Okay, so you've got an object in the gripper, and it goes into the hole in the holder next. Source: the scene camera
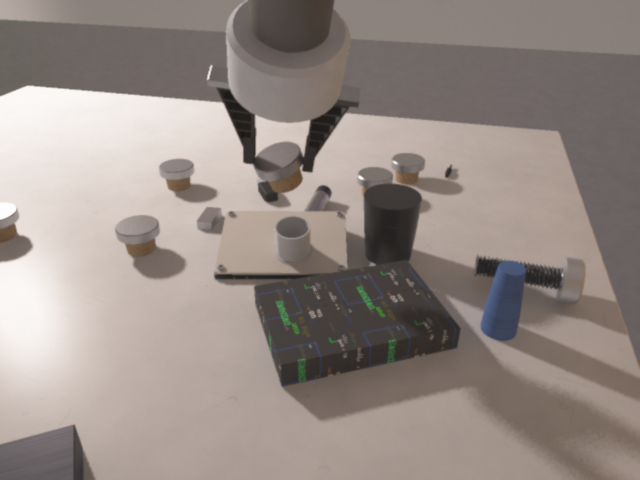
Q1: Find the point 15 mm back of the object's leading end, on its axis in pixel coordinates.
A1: [281, 168]
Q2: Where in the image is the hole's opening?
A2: [292, 227]
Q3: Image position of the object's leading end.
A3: [287, 182]
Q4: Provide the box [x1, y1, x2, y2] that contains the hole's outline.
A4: [276, 216, 308, 238]
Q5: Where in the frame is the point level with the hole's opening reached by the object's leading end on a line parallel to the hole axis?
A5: [289, 227]
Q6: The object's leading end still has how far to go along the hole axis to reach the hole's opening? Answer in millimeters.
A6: 48.7 mm
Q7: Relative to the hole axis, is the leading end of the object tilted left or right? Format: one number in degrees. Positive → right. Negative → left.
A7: 17
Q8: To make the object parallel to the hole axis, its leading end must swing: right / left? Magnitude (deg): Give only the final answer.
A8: 17° left
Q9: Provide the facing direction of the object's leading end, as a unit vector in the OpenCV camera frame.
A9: [0.28, 0.70, 0.66]
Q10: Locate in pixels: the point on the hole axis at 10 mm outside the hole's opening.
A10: [292, 218]
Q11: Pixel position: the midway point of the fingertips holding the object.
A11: [278, 162]
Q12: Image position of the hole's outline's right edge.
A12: [308, 226]
